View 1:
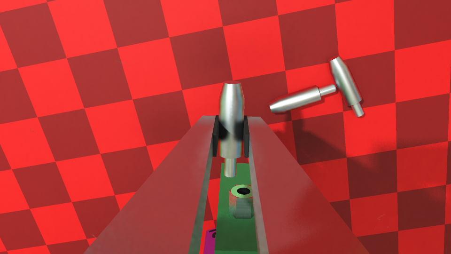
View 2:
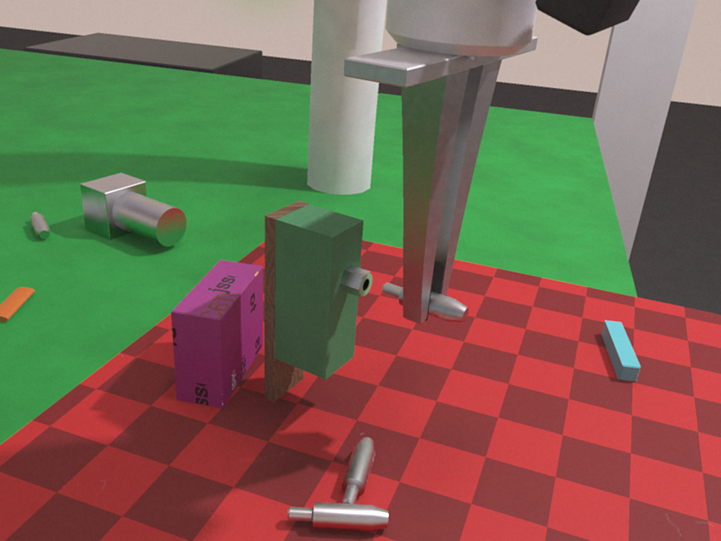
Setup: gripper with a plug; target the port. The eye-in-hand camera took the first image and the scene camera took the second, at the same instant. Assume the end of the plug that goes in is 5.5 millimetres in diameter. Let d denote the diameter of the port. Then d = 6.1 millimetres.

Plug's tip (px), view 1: (230, 175)
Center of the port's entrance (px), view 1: (243, 191)
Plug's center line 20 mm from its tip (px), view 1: (231, 134)
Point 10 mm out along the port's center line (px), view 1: (244, 171)
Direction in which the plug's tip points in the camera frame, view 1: [-0.01, 0.94, 0.33]
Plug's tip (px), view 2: (384, 287)
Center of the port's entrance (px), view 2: (366, 284)
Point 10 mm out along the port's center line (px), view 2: (384, 290)
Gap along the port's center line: 6.5 mm
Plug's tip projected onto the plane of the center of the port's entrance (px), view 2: (372, 283)
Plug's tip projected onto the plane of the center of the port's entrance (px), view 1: (229, 188)
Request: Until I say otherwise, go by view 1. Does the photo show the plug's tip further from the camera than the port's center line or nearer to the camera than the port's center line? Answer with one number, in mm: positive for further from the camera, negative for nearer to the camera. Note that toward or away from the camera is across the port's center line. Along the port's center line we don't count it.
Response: +1.7
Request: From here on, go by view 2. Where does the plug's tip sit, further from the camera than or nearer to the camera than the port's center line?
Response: Further
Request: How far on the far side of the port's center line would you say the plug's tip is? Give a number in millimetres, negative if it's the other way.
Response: +6.3
